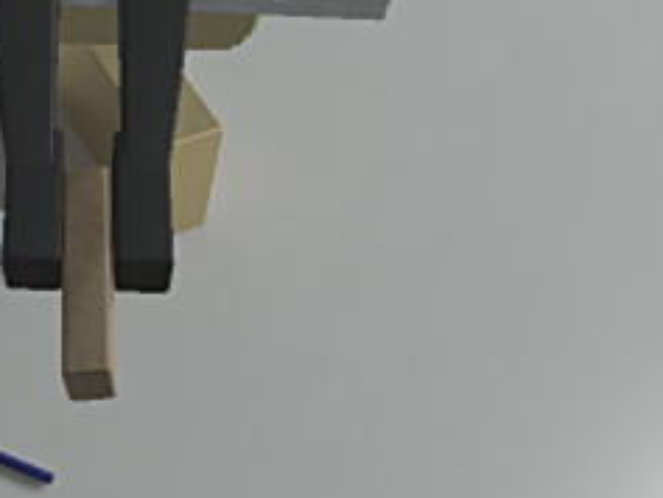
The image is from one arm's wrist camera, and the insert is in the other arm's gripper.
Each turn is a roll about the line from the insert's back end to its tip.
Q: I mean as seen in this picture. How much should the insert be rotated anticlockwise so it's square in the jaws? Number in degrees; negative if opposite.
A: -9.8

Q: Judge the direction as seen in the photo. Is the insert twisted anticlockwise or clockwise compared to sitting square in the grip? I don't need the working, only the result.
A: Anticlockwise

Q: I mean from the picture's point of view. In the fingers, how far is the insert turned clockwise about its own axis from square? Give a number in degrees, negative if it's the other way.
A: -9.8
